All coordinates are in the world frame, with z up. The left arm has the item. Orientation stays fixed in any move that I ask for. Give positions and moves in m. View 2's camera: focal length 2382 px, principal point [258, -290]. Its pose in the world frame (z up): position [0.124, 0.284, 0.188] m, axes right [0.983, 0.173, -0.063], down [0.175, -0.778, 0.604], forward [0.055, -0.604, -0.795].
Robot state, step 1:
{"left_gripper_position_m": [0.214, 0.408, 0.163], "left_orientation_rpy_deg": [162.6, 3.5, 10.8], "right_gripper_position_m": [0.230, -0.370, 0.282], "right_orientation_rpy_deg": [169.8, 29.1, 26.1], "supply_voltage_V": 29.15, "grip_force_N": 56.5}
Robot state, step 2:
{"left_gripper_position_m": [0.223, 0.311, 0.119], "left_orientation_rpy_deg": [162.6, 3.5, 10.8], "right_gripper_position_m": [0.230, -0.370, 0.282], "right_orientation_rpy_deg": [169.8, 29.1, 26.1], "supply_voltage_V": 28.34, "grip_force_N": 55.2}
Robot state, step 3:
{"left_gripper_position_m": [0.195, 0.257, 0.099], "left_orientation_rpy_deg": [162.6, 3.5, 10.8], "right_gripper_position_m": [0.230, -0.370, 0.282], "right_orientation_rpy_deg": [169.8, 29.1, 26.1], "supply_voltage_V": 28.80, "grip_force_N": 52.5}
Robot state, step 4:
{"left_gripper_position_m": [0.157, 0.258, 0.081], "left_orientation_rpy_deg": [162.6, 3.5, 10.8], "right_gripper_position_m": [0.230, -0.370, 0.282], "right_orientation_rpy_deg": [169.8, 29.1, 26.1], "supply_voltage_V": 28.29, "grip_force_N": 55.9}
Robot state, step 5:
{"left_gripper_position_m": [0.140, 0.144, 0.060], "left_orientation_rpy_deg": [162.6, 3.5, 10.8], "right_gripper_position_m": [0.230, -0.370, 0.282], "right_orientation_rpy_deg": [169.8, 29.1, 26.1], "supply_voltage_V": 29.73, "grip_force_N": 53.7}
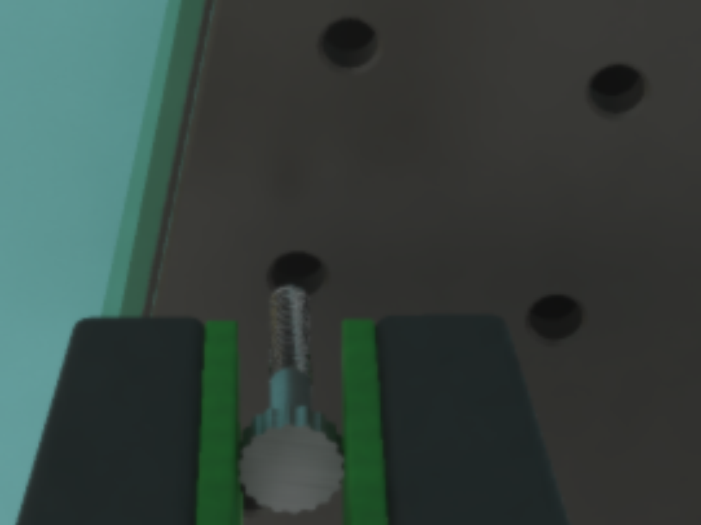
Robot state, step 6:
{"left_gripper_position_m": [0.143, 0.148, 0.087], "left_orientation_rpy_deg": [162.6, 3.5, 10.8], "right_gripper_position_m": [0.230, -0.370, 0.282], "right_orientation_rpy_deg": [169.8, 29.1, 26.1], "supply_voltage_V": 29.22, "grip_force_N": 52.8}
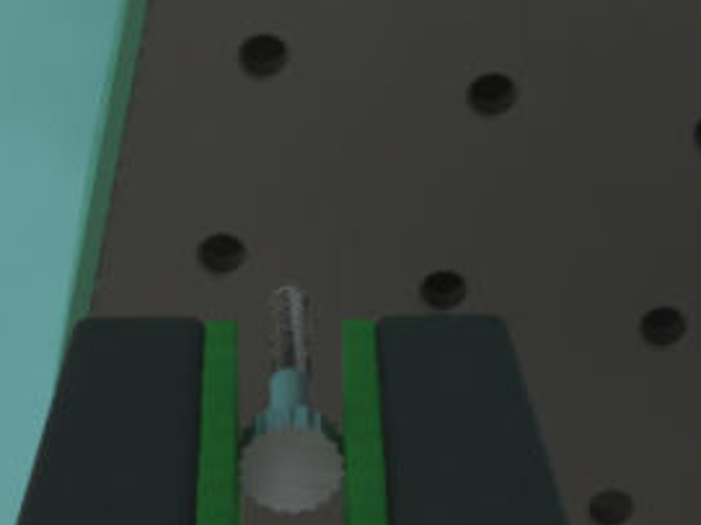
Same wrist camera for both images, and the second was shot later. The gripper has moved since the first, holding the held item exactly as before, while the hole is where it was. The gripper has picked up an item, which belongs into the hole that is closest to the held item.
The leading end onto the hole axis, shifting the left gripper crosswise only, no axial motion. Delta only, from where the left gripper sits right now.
[-0.002, 0.001, 0.000]

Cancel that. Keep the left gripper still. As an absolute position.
[0.143, 0.148, 0.087]

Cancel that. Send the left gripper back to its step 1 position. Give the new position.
[0.214, 0.408, 0.163]
